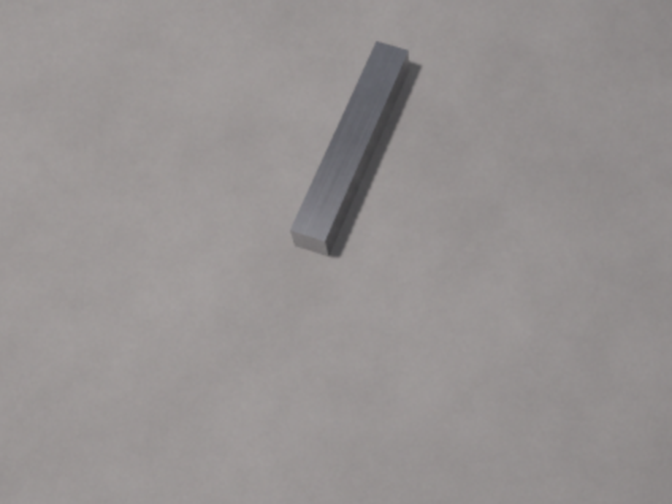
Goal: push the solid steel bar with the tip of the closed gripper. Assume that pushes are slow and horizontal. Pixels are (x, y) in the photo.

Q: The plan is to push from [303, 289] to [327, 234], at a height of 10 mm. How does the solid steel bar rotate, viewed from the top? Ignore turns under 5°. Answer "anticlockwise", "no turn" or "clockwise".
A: no turn
